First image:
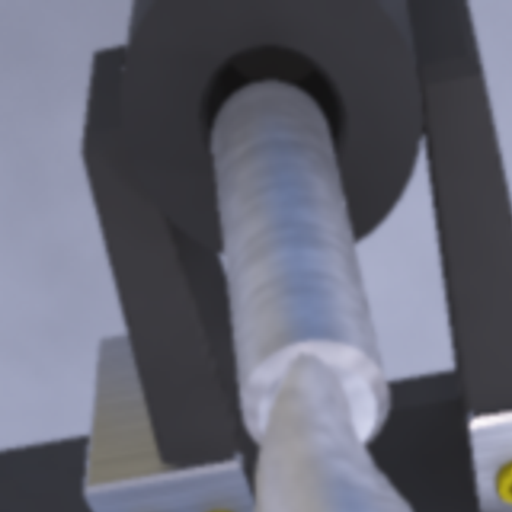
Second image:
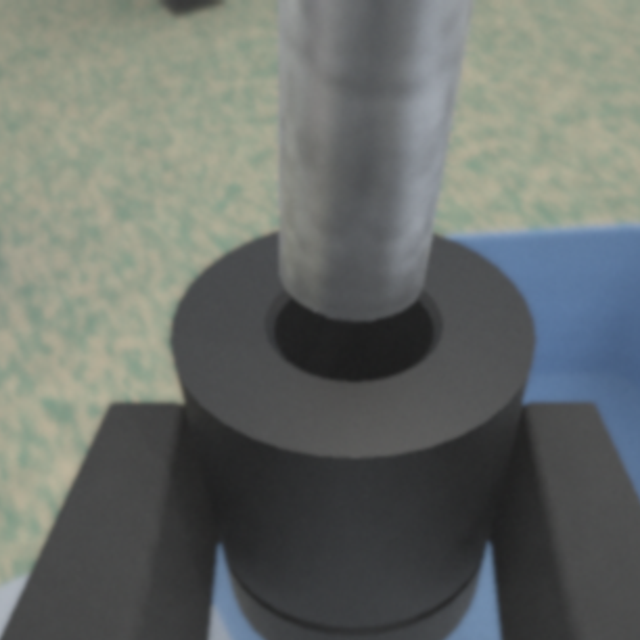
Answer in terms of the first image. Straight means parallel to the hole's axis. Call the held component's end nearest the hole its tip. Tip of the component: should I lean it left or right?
Right.
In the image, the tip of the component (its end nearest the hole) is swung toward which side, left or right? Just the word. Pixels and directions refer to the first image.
left
